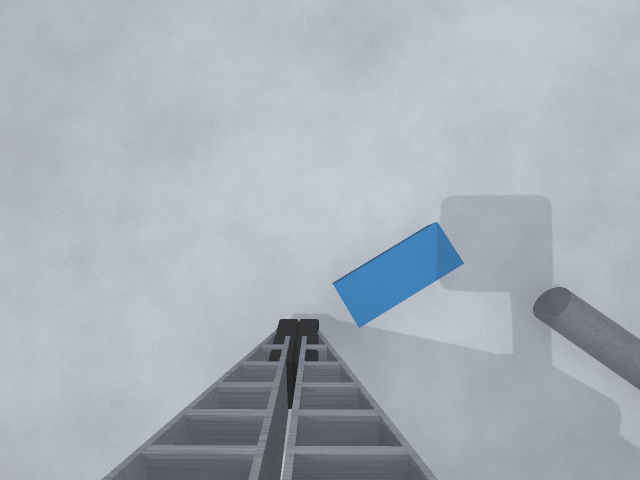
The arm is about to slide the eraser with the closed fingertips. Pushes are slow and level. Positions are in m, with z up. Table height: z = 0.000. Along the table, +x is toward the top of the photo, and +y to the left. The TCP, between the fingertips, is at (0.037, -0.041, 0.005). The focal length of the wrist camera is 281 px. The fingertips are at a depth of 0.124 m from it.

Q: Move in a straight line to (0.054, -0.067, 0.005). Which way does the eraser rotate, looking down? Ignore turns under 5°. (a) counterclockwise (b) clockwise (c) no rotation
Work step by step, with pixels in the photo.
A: The push goes from (299, 339) to (357, 299).
In the photo, it goes mostly right.
The center of mass is at (395, 273).
The push's line passes through the center of mass.
Pushing right, through the center of mass, slides it with almost no turn.
Answer: c

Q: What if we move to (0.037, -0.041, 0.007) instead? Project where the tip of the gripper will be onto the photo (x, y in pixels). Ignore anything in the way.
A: (299, 340)

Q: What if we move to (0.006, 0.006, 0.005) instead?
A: (189, 412)

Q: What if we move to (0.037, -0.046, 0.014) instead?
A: (310, 345)

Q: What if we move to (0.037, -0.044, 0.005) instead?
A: (304, 339)
